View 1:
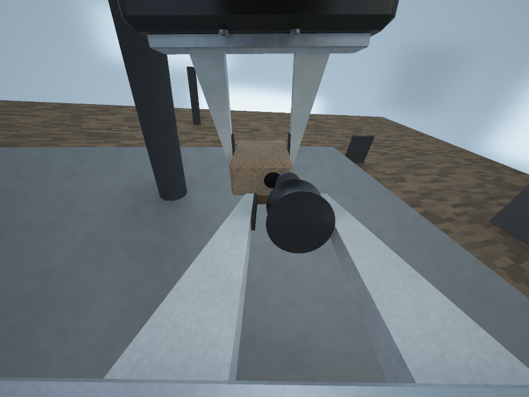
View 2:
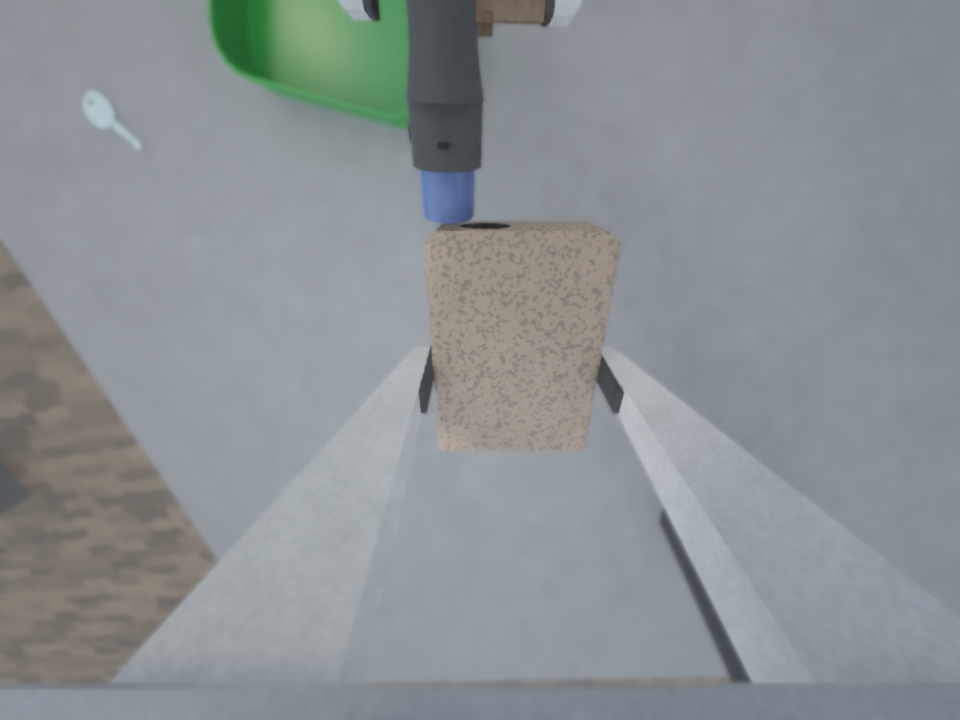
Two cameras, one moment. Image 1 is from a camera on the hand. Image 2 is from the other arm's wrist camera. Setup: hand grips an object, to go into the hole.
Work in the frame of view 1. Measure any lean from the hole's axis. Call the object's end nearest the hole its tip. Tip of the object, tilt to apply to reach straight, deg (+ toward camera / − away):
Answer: 12°
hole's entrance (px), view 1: (272, 180)
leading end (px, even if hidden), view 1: (285, 181)
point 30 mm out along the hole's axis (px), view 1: (276, 210)
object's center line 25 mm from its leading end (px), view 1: (290, 195)
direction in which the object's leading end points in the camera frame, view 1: [0.01, -0.34, 0.94]
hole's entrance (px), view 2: (485, 225)
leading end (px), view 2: (449, 215)
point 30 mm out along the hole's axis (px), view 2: (486, 26)
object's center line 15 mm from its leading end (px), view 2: (446, 124)
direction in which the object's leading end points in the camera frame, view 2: [-0.02, 0.78, 0.63]
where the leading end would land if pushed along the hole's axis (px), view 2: (449, 226)
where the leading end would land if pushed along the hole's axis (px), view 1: (285, 180)
